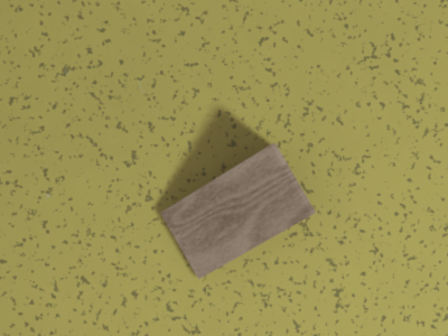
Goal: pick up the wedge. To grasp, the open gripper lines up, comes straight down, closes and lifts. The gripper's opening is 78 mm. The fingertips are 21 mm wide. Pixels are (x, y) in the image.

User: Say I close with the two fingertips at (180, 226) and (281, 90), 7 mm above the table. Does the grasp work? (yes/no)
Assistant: no
